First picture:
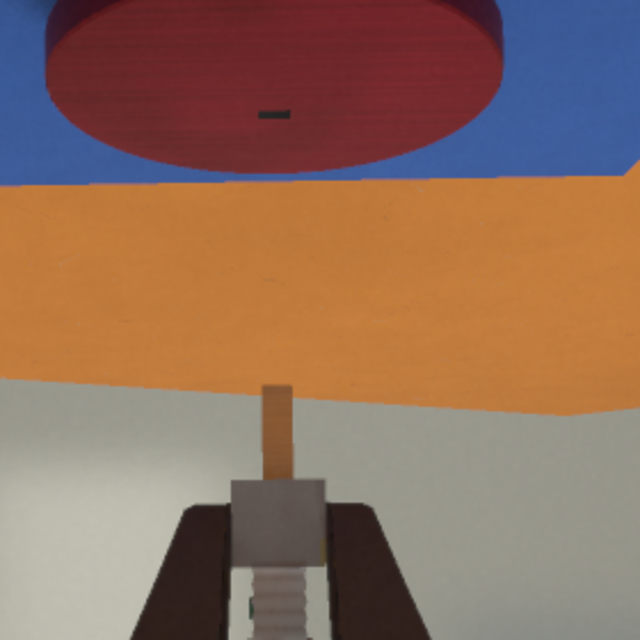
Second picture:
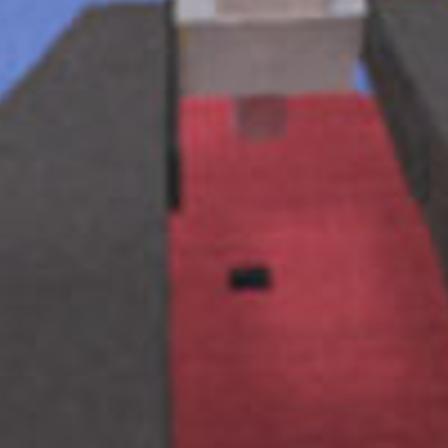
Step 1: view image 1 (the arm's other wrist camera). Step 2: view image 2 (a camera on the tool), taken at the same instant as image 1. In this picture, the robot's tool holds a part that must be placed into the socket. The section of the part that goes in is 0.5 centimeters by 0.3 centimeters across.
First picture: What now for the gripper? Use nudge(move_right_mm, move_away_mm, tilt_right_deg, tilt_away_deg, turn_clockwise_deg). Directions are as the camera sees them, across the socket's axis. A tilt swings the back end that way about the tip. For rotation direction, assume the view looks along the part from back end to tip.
nudge(0.0, 0.0, 0, 0, 0)

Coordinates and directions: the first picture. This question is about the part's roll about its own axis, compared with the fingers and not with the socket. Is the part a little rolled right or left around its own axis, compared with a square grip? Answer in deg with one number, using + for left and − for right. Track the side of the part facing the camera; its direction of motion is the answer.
0.0
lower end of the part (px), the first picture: (277, 386)
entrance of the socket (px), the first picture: (274, 114)
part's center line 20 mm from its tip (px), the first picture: (278, 510)
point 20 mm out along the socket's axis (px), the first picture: (275, 237)
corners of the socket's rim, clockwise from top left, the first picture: (257, 110), (290, 110), (290, 118), (258, 118)
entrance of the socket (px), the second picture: (250, 278)
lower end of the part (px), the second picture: (259, 126)
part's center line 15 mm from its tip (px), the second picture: (263, 55)
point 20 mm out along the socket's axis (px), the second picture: (254, 218)
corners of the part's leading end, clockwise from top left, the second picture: (233, 113), (284, 111), (286, 139), (234, 141)
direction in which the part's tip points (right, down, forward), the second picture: [0.03, 0.54, 0.84]
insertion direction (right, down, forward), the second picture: [0.03, 0.54, 0.84]
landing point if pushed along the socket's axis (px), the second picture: (250, 278)
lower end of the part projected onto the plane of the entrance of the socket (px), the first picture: (274, 114)

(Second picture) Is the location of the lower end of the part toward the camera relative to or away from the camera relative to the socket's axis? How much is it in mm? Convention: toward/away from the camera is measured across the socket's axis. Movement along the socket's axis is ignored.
0.0 mm
